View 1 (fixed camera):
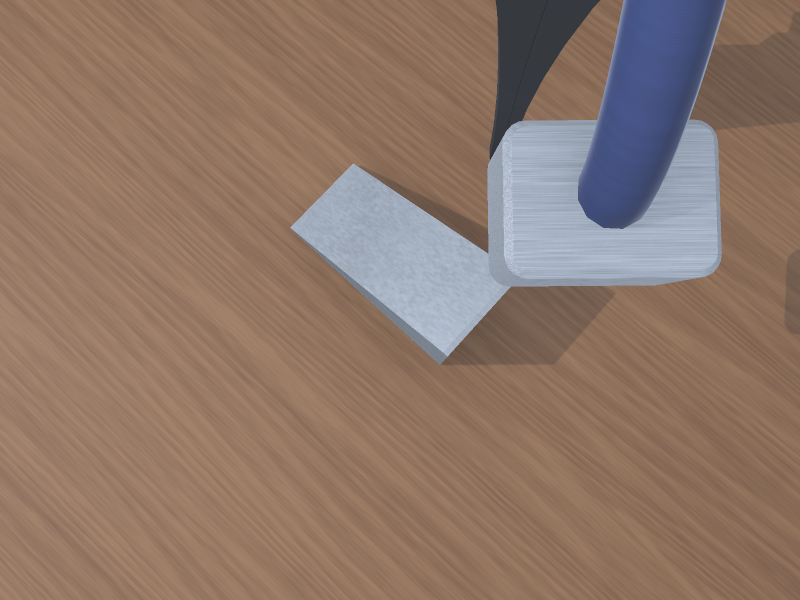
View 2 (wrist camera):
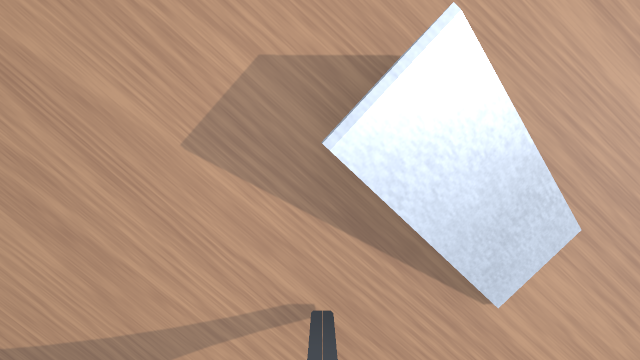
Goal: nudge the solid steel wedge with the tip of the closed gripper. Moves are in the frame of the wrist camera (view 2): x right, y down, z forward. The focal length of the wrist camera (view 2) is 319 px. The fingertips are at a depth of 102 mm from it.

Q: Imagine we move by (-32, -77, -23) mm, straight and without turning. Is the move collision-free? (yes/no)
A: yes
